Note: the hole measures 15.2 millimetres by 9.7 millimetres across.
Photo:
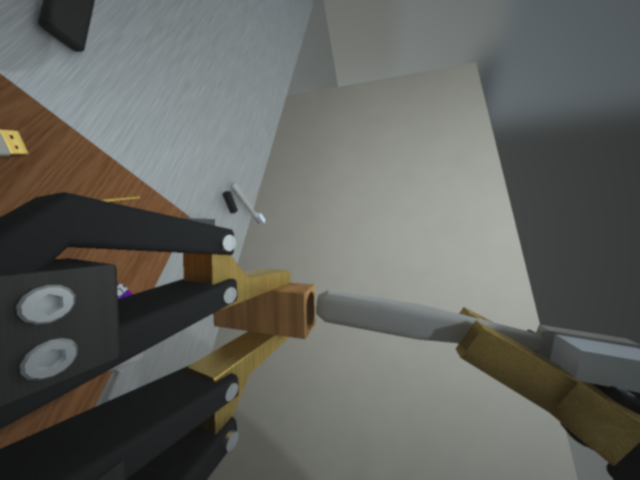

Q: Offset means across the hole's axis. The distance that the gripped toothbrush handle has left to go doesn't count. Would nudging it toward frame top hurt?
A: Yes
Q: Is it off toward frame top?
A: Yes
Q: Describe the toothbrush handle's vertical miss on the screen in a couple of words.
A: Too far up
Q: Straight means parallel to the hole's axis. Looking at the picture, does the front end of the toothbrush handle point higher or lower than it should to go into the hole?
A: higher
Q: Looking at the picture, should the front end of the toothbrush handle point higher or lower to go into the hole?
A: lower
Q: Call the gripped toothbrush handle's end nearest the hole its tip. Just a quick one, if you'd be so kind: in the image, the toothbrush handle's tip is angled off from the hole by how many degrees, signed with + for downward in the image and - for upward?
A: -4°
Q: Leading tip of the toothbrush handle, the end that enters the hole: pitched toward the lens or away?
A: Toward the lens
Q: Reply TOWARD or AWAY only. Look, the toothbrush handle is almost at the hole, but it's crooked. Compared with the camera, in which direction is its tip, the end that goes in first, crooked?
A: TOWARD
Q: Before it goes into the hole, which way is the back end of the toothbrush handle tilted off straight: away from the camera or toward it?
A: The back end is tilted 7° away from the camera.
